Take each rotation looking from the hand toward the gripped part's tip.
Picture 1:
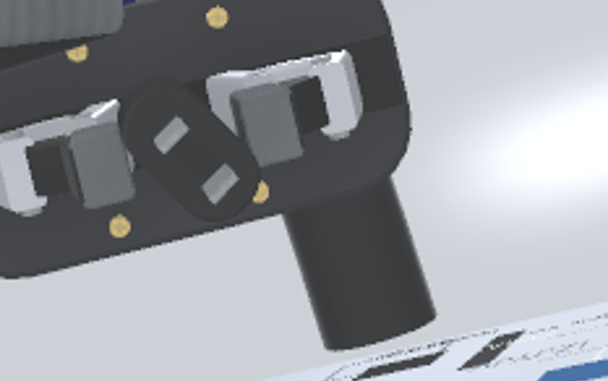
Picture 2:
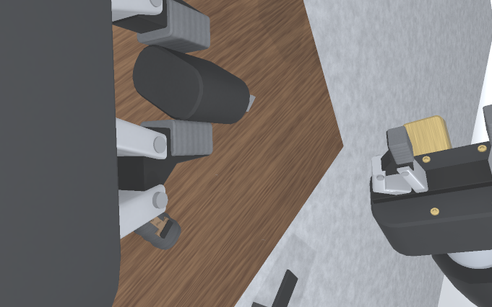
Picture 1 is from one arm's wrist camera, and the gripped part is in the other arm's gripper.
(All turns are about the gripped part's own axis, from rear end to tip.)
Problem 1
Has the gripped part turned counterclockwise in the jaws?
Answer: no
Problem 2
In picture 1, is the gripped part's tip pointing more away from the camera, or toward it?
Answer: toward
